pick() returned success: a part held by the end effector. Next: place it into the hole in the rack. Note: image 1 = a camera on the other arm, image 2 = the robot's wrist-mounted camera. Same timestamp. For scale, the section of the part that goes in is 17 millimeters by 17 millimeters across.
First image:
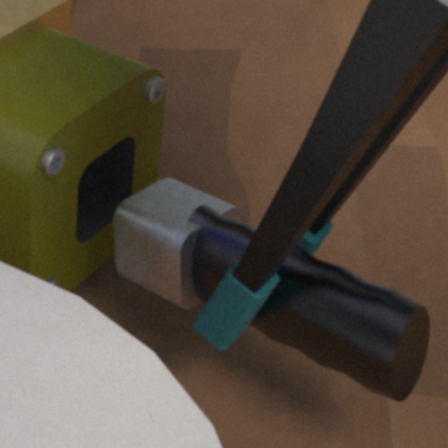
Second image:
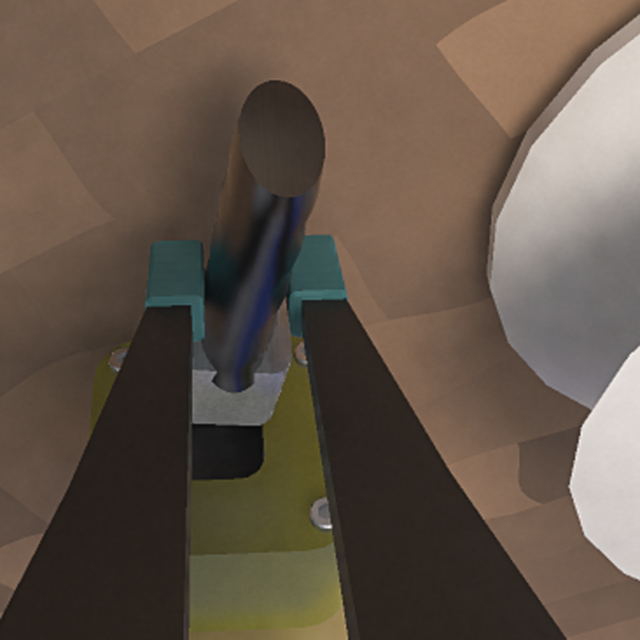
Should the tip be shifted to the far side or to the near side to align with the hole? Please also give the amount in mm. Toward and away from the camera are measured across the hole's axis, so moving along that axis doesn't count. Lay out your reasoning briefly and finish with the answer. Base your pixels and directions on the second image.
The second image: tip at (219, 378), hole at (205, 428)
The first image: tip at (143, 225), hole at (106, 189)
Let g be the gap along the axis, d the offset away from the second image's camera, and s the offset to the right in the second image
s ≈ 2.8 mm
In the second image it looks 7.8 mm out along the axis: 0.55 g + 0.84 d - 0.01 s = 7.8
In the first image it looks 9.6 mm out along the axis: 0.89 g + 0.31 d - 0.34 s = 9.6
Solving: g = 11.2 mm, d = 2.0 mm
Answer: 2.0 mm to the near side

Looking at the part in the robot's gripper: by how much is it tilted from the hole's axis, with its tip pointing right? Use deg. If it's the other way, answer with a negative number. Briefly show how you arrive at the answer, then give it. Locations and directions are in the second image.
Tip at (219, 378)
50 mm back along its center line: (268, 188)
If it were straight, that would be at (207, 152)
The difference has a component of 58.0 px right
At about 7.71 px/mm, that's 58.0 / 7.71 = 7.5 mm
Its rear end leans asin(7.5 / 50) = 9° that way, so its tip points left
Answer: -9

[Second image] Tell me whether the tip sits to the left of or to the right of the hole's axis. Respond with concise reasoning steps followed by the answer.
Tip at (219, 378), hole at (205, 428)
Gap along the axis ≈ 11.2 mm
Pushed straight in, it lands at (221, 417)
Its miss has a component of 16.3 px right
Scale that way ≈ 5.89 px/mm
Offset = 16.3 / 5.89 = 2.8 mm
Answer: Right

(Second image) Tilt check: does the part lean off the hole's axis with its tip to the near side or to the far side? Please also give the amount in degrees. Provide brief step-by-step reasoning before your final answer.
Tip at (219, 378)
50 mm back along its center line: (268, 188)
If it were straight, that would be at (207, 152)
The difference has a component of 33.7 px to the near side
At about 5.27 px/mm, that's 33.7 / 5.27 = 6.4 mm
Its rear end leans asin(6.4 / 50) = 7° that way, so its tip points to the far side
Answer: 7 deg to the far side

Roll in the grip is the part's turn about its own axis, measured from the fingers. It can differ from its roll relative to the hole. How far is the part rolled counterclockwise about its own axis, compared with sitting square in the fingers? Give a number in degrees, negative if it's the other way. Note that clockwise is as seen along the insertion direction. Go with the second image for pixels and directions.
-1

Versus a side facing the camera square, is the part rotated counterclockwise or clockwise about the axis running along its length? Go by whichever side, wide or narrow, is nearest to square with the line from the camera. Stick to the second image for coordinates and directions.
Counterclockwise
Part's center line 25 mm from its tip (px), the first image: (242, 273)
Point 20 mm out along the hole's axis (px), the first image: (189, 227)
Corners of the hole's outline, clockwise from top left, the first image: (78, 171), (136, 129), (130, 206), (75, 250)
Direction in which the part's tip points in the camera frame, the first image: [-0.66, -0.36, 0.66]
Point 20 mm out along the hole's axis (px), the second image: (200, 356)
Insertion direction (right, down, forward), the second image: [0.03, 0.74, 0.68]
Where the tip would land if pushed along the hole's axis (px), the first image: (97, 204)
